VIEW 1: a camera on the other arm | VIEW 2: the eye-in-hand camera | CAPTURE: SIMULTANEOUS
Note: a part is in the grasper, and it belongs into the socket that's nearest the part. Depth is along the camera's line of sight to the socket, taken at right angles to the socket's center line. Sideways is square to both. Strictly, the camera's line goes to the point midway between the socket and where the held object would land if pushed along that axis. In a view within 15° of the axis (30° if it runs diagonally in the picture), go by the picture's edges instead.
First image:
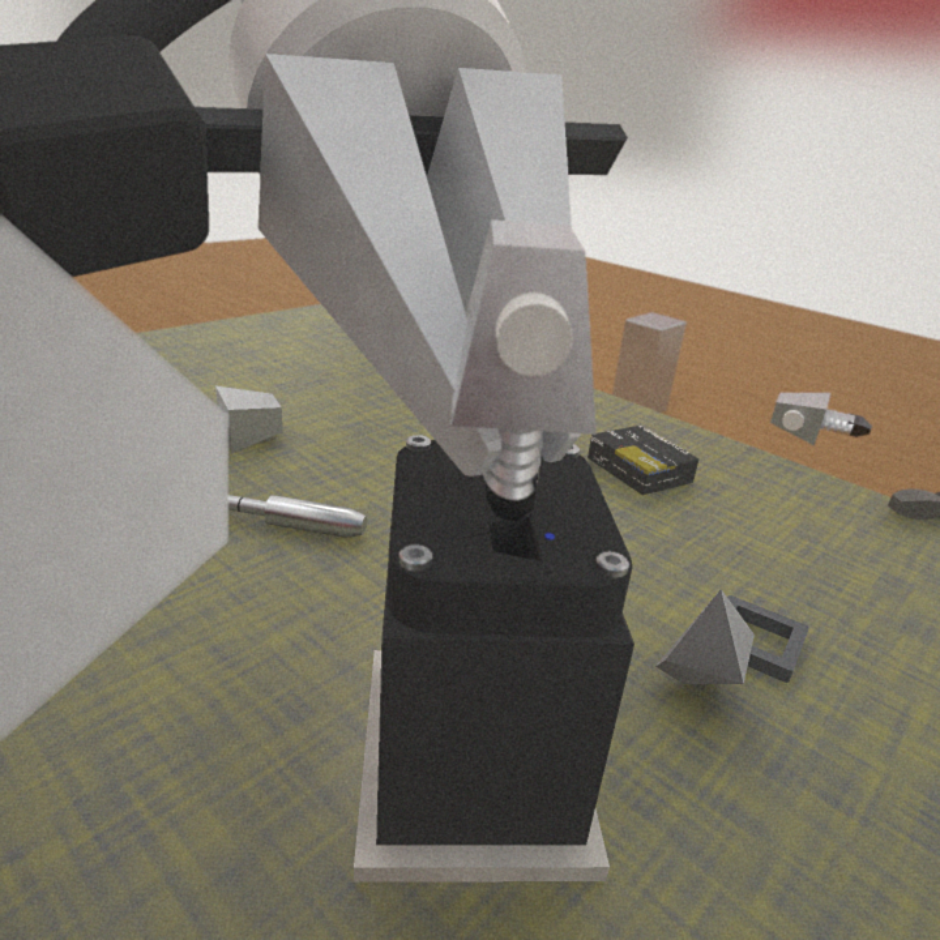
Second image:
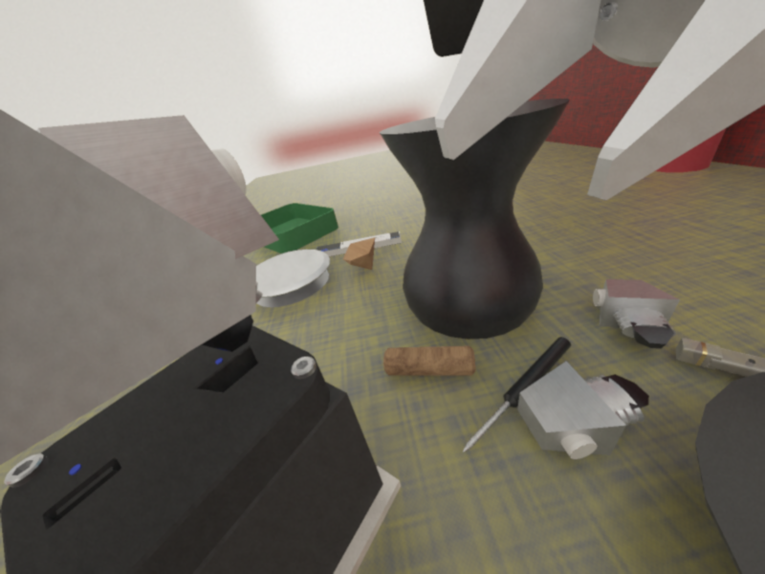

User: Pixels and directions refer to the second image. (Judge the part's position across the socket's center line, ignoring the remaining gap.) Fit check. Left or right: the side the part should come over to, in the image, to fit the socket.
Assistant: Left
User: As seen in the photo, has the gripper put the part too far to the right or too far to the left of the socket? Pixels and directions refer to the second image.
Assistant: It has put it too far to the right.
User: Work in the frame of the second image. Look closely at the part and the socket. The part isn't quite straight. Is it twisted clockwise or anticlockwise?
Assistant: clockwise
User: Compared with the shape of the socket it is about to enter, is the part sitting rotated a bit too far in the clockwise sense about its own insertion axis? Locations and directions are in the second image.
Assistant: Yes
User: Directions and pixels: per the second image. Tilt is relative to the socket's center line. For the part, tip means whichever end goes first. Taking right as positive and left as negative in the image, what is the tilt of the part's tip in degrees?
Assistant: -2°
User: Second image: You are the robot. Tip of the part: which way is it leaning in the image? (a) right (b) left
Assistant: b
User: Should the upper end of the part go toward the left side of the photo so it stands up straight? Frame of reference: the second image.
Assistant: Yes
